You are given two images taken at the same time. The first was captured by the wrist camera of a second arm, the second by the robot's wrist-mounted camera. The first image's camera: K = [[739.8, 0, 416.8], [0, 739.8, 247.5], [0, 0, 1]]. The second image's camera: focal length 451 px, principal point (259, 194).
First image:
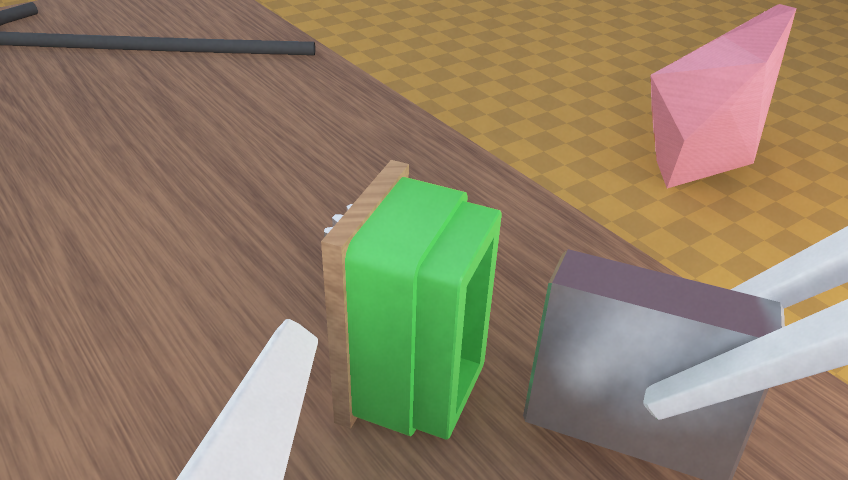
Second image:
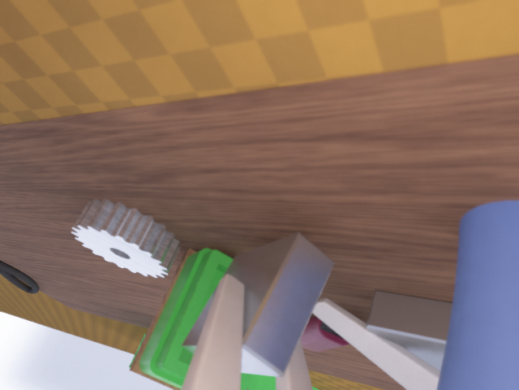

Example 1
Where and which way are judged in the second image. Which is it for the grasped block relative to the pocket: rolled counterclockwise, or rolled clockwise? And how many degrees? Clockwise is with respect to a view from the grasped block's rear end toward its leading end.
clockwise, 9°

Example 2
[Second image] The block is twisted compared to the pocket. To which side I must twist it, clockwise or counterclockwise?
Counterclockwise

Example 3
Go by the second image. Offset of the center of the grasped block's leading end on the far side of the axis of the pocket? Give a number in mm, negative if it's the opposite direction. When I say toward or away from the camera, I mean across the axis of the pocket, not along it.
-3.7
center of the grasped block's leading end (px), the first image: (542, 336)
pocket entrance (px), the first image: (474, 329)
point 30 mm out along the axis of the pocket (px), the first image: (605, 369)
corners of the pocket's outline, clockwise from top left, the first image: (494, 237), (479, 363), (455, 415), (466, 286)
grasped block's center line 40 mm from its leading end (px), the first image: (727, 389)
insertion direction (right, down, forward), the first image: [-0.92, -0.26, 0.29]
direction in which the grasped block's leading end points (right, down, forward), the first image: [-0.92, -0.25, 0.29]
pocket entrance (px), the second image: (218, 318)
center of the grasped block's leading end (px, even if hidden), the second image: (225, 310)
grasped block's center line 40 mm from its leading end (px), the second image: (282, 301)
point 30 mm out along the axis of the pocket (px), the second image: (254, 313)
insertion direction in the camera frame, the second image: [-0.49, 0.28, 0.82]
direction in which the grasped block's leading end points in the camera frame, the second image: [-0.49, 0.28, 0.83]
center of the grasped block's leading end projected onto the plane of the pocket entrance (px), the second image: (209, 313)
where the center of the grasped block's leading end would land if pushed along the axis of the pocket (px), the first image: (480, 317)
